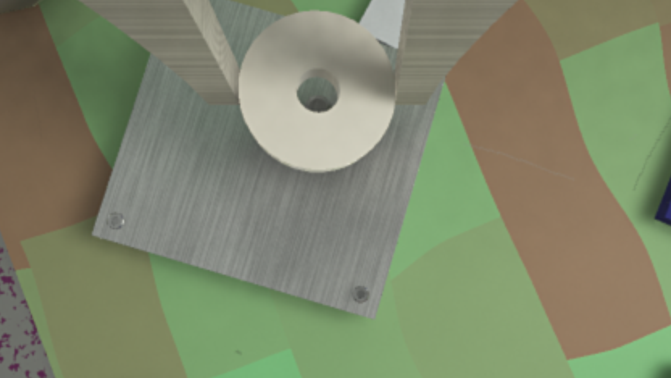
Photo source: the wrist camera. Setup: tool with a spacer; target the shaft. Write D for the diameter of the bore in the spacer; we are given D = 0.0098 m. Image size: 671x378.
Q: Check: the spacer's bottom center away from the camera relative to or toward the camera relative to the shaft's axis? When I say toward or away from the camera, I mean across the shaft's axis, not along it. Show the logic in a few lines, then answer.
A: Bottom at [316, 97], shaft at [317, 107]
Gap along the axis ≈ 2.7 mm
Pushed straight on, it lands at [317, 101]
Its miss has a component of 6.3 px away from the camera
Scale that way ≈ 4.07 px/mm
Offset = 6.3 / 4.07 = 1.5 mm
Answer: Away
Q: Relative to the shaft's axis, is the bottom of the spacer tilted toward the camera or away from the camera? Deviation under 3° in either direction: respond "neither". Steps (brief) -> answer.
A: Bottom at [316, 97]
10 mm back along its center line: [318, 88]
If it were straight, that would be at [313, 84]
The difference has a component of 5.4 px toward the camera
At about 4.47 px/mm, that's 5.4 / 4.47 = 1.2 mm
Its rear end leans asin(1.2 / 10) = 7° that way, so its bottom points away from the camera
Answer: Away
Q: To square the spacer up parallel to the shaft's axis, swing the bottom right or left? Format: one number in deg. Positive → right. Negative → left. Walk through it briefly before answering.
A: Bottom at [316, 97]
10 mm back along its center line: [318, 88]
If it were straight, that would be at [313, 84]
The difference has a component of 3.6 px right
At about 4.55 px/mm, that's 3.6 / 4.55 = 0.8 mm
Its rear end leans asin(0.8 / 10) = 5° that way, so its bottom points left
Answer: 5
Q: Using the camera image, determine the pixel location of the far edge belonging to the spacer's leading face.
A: [300, 24]
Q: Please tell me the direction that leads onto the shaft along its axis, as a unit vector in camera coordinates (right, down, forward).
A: [0.00, 0.06, 1.00]
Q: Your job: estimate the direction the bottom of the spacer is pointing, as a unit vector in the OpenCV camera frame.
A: [-0.11, -0.04, 0.99]
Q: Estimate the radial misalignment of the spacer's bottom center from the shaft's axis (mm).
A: 1.6 mm
